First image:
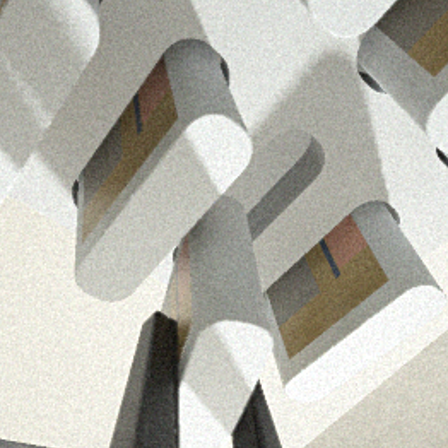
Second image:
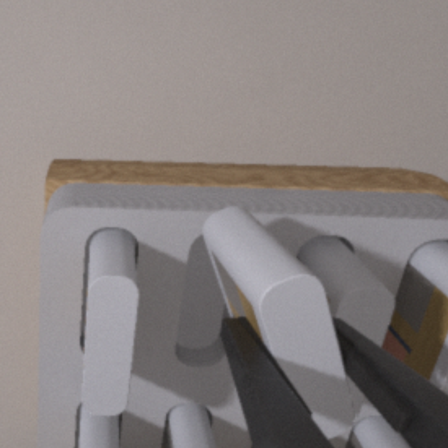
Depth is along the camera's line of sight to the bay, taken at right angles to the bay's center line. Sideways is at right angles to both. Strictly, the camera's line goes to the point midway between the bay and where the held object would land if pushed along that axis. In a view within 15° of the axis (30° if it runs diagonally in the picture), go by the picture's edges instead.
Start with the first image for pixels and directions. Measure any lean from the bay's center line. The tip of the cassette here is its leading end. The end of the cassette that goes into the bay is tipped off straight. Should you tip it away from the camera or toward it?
toward

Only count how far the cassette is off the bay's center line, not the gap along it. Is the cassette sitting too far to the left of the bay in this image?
Yes

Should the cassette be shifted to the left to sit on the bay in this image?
No

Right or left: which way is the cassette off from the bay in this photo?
It's off to the left.

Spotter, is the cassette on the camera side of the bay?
No

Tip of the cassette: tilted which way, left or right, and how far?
4° to the right

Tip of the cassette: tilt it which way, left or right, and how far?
4° to the left

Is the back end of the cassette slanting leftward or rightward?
It slants leftward.

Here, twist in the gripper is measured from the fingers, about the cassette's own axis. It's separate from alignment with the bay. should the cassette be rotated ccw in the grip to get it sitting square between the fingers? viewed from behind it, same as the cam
no

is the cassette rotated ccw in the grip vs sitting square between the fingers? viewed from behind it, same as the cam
yes

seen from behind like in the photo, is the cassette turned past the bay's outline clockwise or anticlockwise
anticlockwise

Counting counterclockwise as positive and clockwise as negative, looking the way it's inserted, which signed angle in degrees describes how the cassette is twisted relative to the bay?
25°

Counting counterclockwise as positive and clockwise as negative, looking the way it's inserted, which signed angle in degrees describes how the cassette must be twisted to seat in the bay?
-25°
